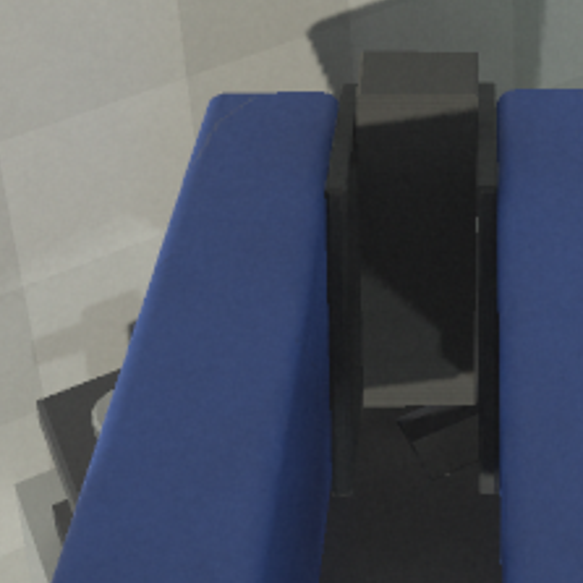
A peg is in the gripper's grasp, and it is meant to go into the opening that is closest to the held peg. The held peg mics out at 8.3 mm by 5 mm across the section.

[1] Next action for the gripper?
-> Turn the peg 27° anticlockwise, as seen from its tail end. Move the peg 3.8 mm to the right and 2.7 mm nearer to the camera. Then push it straight in.
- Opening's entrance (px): (469, 425)
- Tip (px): (419, 381)
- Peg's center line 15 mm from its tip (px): (418, 234)
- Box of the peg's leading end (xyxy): [363, 356, 473, 408]
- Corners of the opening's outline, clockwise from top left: (401, 420), (504, 377), (538, 429), (433, 475)
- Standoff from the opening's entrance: 1.7 mm
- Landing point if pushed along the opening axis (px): (419, 397)
